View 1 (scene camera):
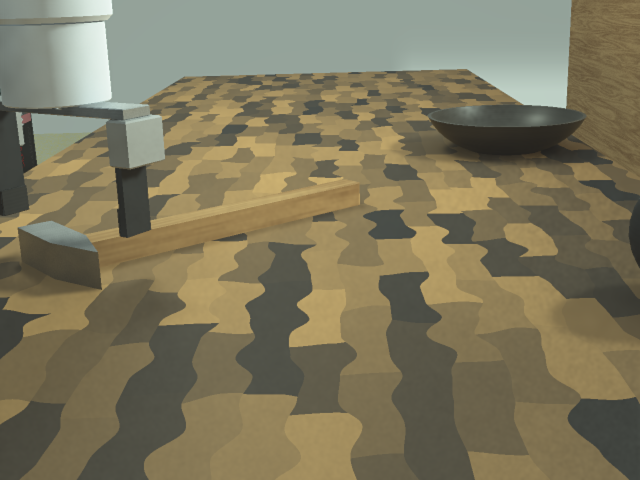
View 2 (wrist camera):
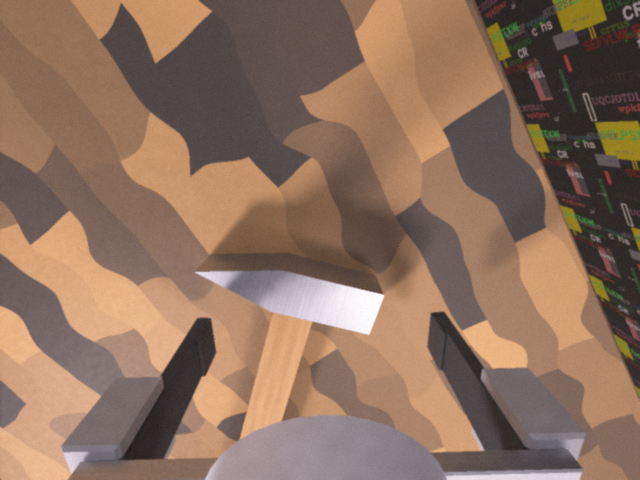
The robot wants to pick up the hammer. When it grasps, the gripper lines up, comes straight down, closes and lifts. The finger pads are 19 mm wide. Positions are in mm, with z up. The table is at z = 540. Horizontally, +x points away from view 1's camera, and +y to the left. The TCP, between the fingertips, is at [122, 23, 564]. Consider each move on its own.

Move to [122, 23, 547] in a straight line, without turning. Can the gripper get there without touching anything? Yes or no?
Yes

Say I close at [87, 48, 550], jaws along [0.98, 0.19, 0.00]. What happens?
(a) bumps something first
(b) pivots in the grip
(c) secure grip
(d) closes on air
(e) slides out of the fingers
e

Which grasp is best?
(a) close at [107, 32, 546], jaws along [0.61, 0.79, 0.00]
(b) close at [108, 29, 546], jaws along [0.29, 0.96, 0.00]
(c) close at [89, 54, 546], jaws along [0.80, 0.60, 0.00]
(b)

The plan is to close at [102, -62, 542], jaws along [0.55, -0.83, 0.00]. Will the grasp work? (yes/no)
no

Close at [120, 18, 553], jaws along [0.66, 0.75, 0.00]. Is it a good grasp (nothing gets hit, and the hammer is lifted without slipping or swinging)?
Yes

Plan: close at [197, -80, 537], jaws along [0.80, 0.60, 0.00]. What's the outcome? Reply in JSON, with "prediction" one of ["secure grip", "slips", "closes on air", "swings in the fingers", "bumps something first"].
{"prediction": "bumps something first"}

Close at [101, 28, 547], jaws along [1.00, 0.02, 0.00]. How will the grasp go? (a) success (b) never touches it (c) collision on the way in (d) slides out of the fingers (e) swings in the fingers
a
